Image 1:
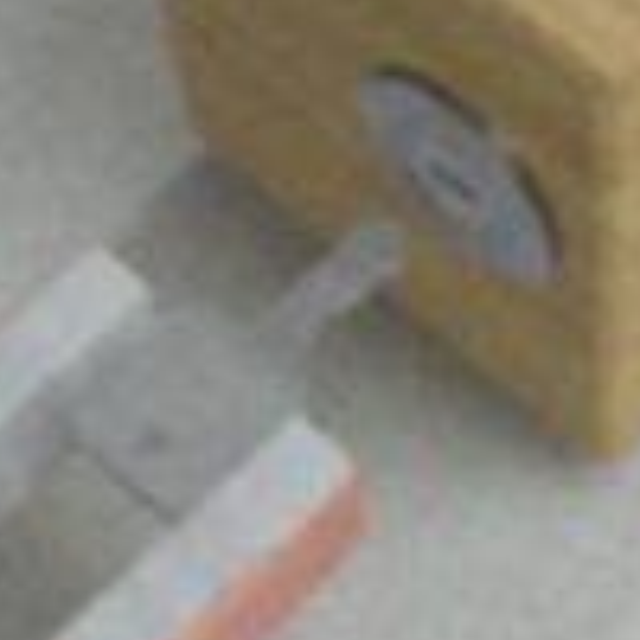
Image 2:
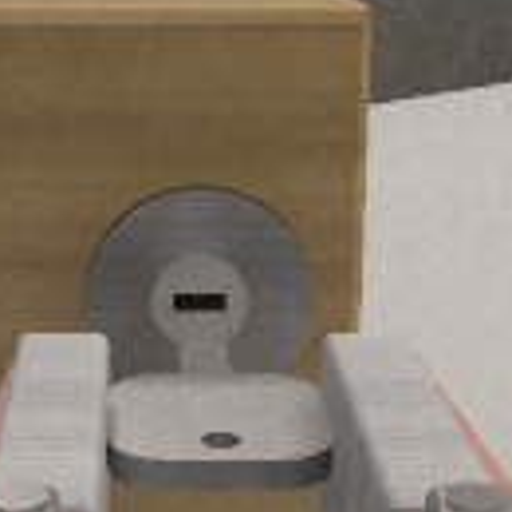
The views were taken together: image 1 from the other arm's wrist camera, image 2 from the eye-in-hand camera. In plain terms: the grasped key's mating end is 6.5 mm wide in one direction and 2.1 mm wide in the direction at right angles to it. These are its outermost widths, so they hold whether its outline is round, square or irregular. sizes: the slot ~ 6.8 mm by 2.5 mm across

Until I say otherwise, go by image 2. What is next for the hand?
It's lined up and straight, so slide it straight in.
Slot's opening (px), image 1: (452, 182)
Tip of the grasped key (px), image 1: (402, 228)
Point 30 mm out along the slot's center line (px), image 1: (264, 355)
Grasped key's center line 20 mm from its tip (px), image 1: (276, 343)
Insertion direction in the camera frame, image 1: [0.68, -0.65, 0.33]
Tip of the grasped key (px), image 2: (202, 323)
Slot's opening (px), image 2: (199, 302)
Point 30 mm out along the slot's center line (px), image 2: (212, 390)
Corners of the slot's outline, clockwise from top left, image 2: (173, 293), (226, 293), (226, 311), (173, 311)
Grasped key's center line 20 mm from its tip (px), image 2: (210, 383)
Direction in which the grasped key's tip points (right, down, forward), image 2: [0.00, -0.23, 0.97]
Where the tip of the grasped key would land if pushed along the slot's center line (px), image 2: (199, 302)
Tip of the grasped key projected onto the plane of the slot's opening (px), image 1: (452, 182)
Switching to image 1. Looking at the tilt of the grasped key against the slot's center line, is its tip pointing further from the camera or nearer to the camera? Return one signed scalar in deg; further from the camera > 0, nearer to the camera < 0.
0
